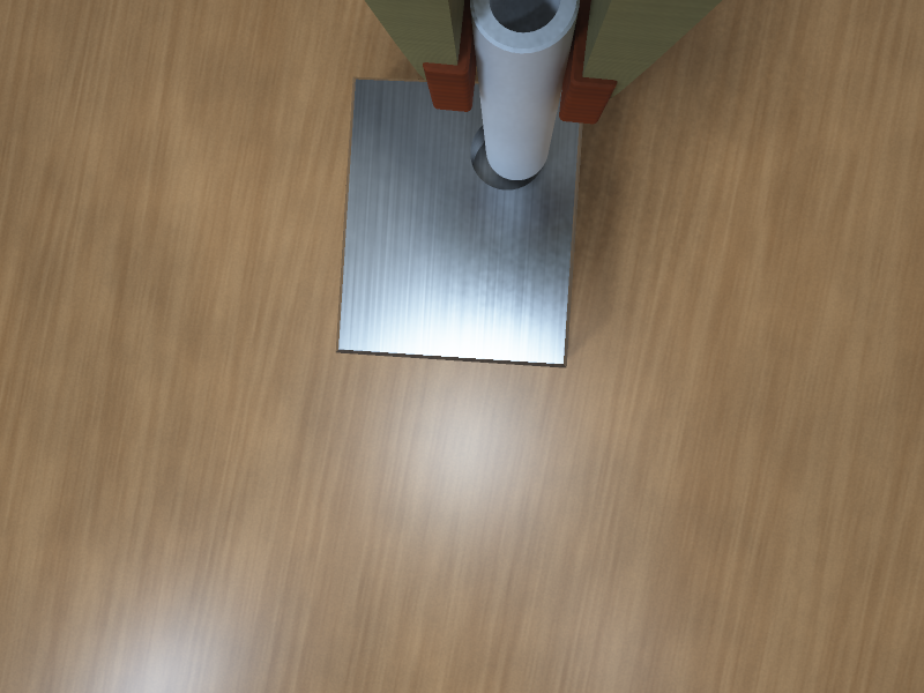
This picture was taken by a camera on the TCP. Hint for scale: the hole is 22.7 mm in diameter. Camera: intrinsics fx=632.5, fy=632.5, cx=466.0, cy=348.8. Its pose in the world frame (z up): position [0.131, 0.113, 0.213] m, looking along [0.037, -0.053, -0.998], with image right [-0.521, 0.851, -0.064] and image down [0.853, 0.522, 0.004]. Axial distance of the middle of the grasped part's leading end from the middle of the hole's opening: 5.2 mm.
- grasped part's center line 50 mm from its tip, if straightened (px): (520, 76)

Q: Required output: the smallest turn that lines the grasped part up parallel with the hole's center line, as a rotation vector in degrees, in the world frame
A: [0, 0, 0]
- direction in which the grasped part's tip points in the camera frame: [0.06, 0.00, 1.00]
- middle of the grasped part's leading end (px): (517, 149)
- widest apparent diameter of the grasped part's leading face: 63 px
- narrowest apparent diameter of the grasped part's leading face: 61 px
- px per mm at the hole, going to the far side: 3.3

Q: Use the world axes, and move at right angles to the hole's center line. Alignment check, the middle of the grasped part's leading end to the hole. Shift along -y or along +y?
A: -y

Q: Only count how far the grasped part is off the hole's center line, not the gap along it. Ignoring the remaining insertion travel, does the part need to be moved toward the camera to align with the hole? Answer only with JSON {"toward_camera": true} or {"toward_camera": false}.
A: {"toward_camera": false}

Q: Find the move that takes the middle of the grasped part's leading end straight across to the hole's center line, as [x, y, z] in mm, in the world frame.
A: [0.8, -2.7, 0.0]
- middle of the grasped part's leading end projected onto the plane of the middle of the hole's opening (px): (516, 154)
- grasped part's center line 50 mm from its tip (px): (520, 76)
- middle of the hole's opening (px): (507, 152)
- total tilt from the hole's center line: 0 degrees
